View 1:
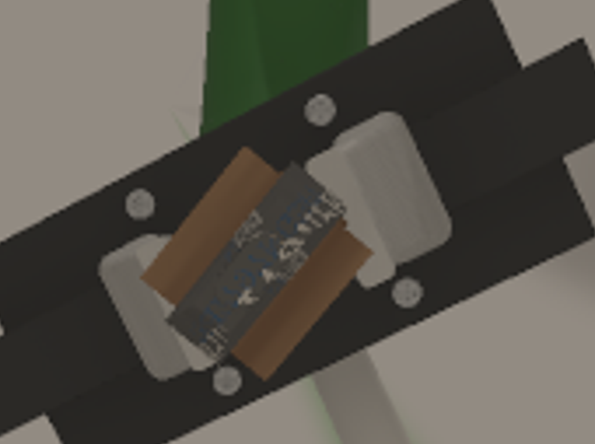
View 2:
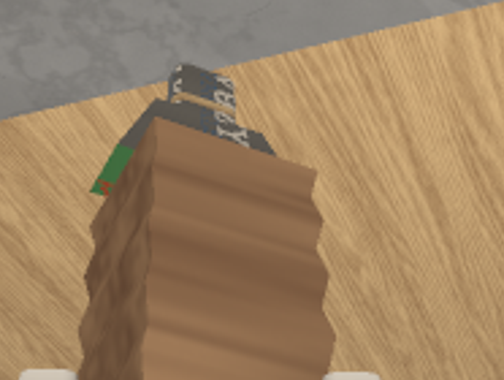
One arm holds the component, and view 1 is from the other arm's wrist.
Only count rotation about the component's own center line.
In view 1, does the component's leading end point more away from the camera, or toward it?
Toward
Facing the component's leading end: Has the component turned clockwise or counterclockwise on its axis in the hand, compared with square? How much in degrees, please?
24° counterclockwise
